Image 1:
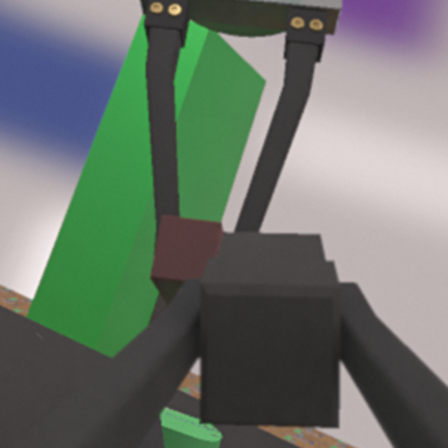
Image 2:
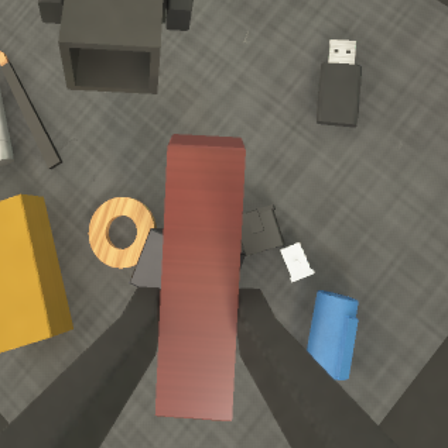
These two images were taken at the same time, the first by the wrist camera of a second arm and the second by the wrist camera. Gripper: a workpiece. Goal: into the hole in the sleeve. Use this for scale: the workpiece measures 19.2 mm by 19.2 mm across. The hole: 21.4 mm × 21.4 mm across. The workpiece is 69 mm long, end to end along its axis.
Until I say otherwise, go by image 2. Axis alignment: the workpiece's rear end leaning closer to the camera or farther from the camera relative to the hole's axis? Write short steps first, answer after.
If it were straight, the workpiece would be seen about 67° from end-on
It's seen about 98° from end-on
Its rear end leans 98 - 67 = 31° farther from the camera, so its tip points closer to the camera
Final answer: Farther
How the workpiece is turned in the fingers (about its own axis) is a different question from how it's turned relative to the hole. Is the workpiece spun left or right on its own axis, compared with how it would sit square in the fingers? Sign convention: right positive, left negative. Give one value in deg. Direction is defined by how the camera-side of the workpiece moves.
-1
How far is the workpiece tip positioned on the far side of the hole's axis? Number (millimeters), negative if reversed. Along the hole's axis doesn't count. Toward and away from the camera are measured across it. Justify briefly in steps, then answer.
Image 2: tip at [206, 140], hole at [111, 69]
Image 1: tip at [186, 249], hole at [271, 281]
Let g be the gap along the axis, d the offset away from image 2's camera, and s the offset to the right in image 2
s ≈ 26.5 mm
In image 2 it looks 16.2 mm out along the axis: 0.87 g + 0.49 d - 0.04 s = 16.2
In image 1 it looks 8.0 mm out along the axis: 0.34 g - 0.94 d - 0.01 s = 8.0
Solving: g = 20.6 mm, d = -1.3 mm
Final answer: -1.3
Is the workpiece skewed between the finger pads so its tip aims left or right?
Right
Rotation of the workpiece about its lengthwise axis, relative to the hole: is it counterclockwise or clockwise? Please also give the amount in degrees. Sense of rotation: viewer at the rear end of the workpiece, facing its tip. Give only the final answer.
Counterclockwise, 5°
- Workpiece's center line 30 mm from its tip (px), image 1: [195, 272]
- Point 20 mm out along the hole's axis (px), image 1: [272, 257]
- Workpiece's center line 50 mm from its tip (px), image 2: [197, 328]
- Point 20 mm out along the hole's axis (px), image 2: [105, 136]
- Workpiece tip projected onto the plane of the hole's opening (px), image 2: [207, 71]
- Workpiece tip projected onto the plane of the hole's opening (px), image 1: [175, 272]
